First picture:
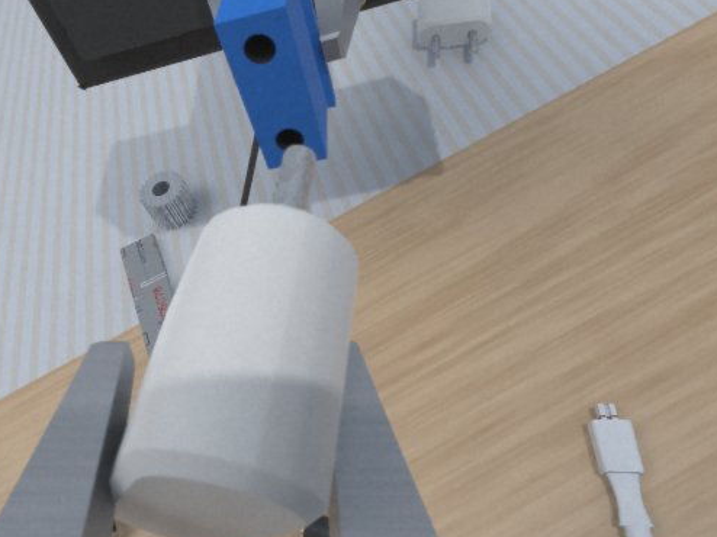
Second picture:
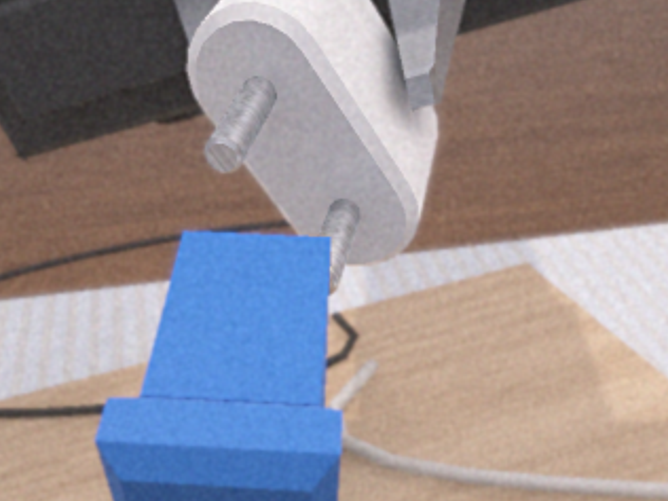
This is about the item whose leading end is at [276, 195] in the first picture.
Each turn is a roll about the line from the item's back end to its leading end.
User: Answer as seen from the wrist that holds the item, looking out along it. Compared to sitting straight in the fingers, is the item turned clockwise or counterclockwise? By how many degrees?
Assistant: clockwise, 19°

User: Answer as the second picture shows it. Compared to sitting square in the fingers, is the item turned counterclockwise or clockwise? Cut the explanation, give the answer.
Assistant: counterclockwise

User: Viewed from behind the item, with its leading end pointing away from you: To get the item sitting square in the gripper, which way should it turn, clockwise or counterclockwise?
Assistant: counterclockwise
